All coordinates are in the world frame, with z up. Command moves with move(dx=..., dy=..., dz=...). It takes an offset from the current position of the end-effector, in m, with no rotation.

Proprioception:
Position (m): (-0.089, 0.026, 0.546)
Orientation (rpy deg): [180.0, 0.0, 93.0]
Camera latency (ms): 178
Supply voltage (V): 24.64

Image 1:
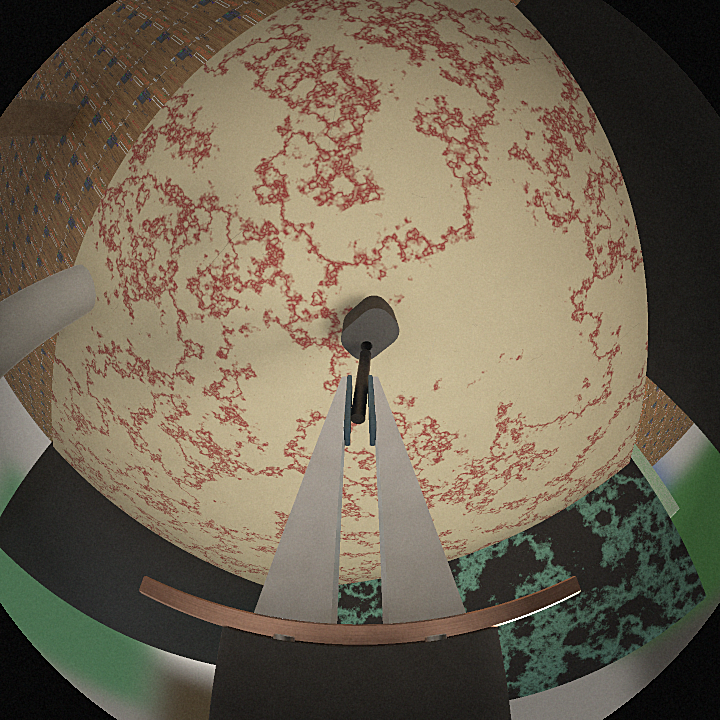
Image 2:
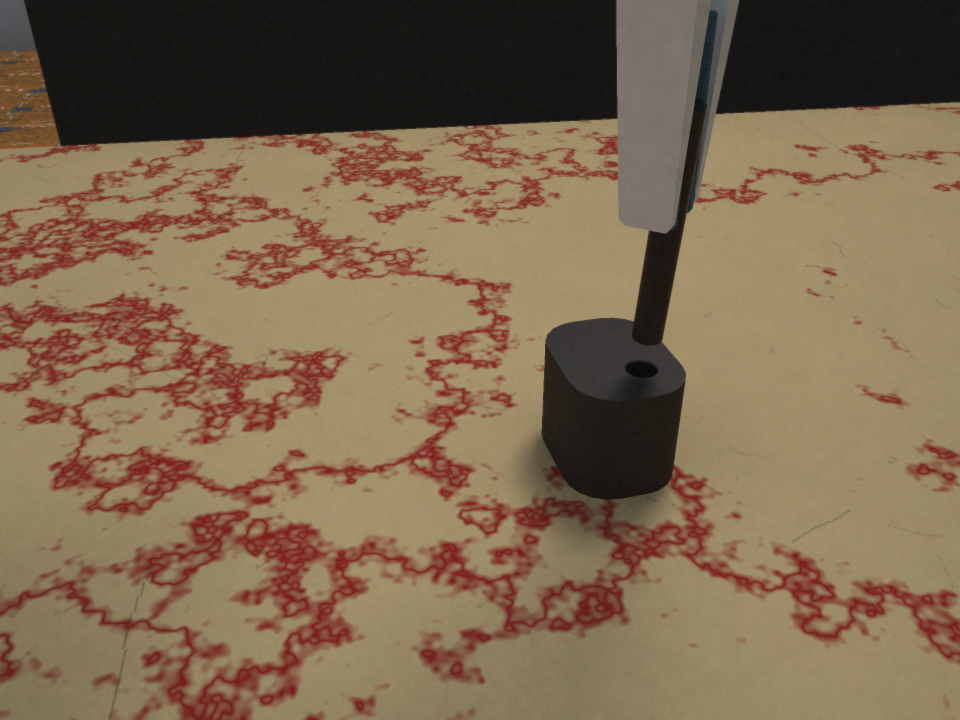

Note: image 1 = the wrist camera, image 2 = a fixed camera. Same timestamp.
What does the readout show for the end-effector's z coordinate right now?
0.546 m
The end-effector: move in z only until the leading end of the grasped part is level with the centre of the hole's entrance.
move(dx=0.000, dy=0.000, dz=-0.010)
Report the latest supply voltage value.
24.64 V
